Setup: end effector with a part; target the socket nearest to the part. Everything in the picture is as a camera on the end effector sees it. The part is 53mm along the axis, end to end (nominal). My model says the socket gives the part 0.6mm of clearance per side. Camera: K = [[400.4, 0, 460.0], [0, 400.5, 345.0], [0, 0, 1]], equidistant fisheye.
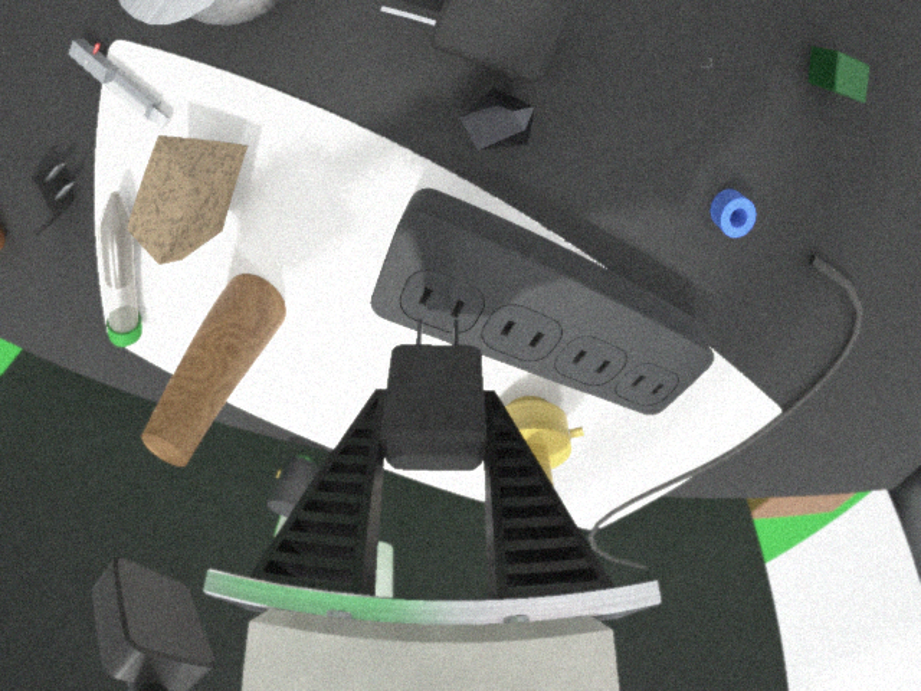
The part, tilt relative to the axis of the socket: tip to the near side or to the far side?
Near side
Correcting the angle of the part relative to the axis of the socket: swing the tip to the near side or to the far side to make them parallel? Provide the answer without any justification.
Far side
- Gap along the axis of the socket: 7.4 mm
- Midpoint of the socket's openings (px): [441, 303]
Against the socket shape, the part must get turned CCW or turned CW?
CW
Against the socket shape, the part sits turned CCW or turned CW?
CCW
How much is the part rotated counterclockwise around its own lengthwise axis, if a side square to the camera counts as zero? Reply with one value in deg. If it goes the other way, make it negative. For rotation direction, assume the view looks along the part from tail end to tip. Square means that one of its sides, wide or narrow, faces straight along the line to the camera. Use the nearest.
+2
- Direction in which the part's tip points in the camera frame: [-0.01, -0.72, 0.70]
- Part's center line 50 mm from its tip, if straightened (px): [418, 440]
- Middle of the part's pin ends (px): [438, 325]
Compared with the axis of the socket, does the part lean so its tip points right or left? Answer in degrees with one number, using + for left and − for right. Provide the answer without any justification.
+5
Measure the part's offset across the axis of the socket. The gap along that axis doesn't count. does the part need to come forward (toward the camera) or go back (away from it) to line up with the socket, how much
forward, 4.5 mm
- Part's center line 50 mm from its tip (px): [433, 447]
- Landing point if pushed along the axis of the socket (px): [440, 312]
